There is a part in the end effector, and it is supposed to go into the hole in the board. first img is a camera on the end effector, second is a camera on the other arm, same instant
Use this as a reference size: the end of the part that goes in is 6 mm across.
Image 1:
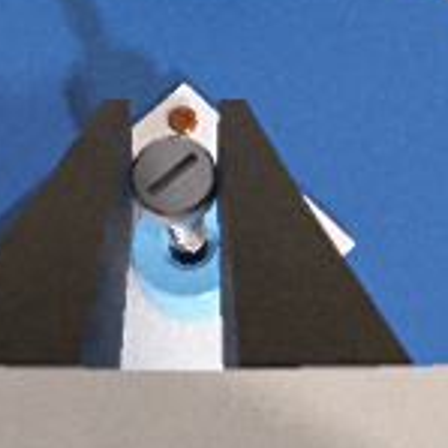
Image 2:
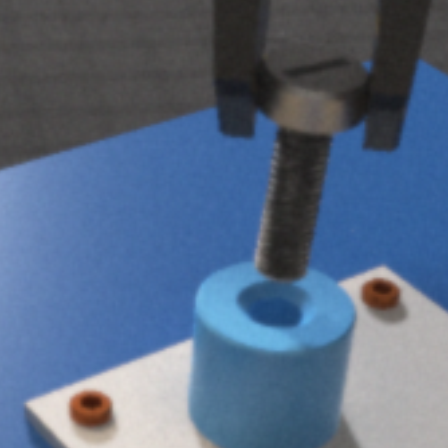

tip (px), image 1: (187, 233)
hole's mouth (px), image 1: (188, 242)
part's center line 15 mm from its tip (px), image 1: (179, 198)
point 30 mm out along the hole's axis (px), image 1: (180, 169)
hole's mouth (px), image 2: (276, 304)
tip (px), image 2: (280, 268)
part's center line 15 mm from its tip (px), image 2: (302, 148)
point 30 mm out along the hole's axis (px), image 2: (307, 54)
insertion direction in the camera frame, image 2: [-0.05, 0.79, 0.61]
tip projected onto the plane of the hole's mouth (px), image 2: (276, 303)
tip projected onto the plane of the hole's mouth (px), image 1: (188, 243)
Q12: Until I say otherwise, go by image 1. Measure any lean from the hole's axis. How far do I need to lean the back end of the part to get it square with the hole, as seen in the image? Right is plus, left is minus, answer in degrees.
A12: 3°
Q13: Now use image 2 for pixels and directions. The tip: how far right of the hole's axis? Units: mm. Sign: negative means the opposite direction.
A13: 0
